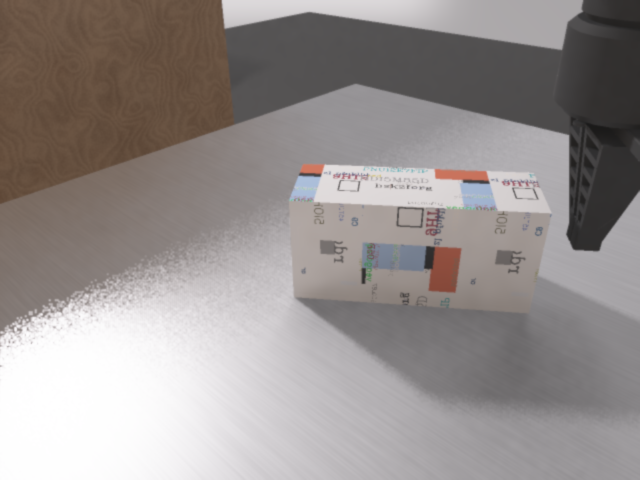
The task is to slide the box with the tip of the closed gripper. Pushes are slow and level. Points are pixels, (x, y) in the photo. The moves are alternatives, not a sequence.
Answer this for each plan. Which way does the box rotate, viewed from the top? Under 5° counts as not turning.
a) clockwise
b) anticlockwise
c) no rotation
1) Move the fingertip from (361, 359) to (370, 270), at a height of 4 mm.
a
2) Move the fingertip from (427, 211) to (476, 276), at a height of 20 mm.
a
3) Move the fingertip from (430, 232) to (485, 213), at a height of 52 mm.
b
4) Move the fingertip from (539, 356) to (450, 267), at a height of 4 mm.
b
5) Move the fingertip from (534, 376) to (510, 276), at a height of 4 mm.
b
